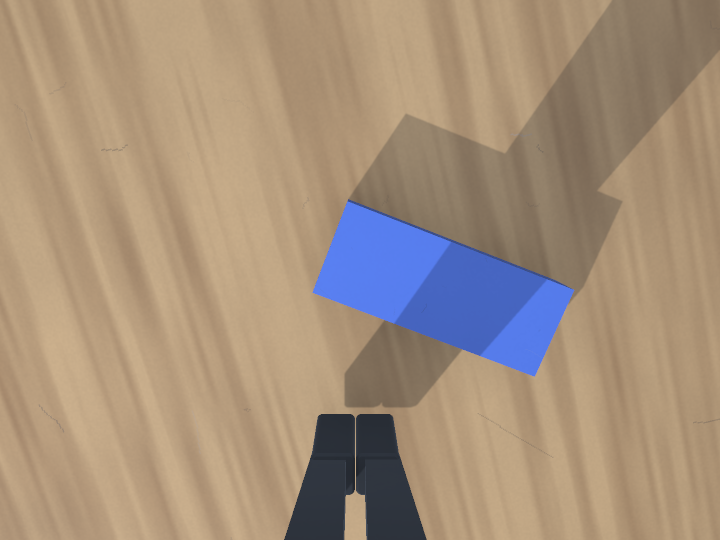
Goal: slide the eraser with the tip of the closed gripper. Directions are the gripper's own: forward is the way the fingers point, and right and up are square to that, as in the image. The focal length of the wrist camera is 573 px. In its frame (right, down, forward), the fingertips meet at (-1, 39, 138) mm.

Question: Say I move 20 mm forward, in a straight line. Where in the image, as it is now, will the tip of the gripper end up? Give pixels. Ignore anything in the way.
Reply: (355, 398)

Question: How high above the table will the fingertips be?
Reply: -15 mm

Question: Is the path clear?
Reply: No.
